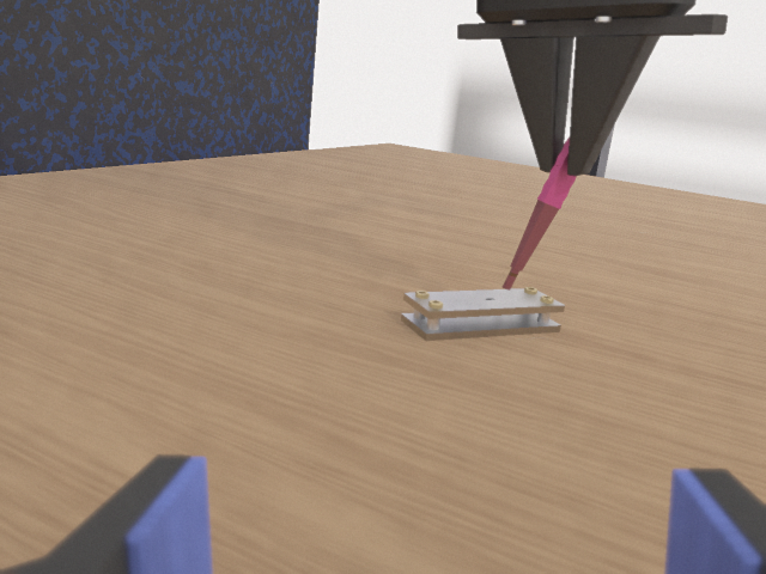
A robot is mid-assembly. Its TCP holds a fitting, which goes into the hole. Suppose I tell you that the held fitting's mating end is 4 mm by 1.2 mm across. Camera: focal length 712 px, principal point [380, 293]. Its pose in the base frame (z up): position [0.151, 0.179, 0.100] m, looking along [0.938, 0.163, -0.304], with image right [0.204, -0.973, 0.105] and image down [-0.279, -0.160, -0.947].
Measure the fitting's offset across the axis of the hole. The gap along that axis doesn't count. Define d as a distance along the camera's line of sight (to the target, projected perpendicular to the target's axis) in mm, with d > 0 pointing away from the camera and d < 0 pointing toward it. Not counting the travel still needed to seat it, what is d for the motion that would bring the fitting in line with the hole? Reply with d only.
7.5
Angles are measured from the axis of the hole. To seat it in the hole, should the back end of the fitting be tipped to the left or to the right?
left
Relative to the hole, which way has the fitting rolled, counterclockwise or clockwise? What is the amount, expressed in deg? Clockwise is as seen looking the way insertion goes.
Unclear from this view: probably between 0 deg and 55 deg counterclockwise. I'd look again from closer, or from another side.
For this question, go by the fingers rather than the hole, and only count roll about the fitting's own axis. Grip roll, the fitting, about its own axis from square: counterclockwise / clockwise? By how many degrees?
Unclear from this view: somewhere between 23 deg clockwise and 31 deg counterclockwise. A closer look or another angle would help.
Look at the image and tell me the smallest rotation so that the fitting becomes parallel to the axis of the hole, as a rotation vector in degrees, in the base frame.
[-17, -6, 0]
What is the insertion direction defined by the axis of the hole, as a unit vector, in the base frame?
[0.00, 0.00, -1.00]
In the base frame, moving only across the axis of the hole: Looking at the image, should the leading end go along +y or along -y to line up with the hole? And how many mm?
+y, 5.7 mm
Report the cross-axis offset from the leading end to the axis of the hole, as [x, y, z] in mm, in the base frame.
[7.5, 5.7, 0.0]
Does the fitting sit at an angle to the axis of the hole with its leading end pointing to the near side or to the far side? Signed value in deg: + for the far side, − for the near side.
-6
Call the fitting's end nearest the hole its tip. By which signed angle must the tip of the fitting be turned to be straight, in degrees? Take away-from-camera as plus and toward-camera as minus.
+6°
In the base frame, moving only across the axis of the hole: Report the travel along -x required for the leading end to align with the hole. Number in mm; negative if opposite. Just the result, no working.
-7.5
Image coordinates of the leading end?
[505, 288]
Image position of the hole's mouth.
[489, 299]
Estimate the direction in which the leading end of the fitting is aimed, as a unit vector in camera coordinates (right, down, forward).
[-0.41, 0.88, 0.24]
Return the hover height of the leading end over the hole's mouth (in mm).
7.6 mm
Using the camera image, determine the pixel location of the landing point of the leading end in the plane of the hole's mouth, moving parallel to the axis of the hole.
[502, 306]
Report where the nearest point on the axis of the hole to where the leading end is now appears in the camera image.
[492, 281]
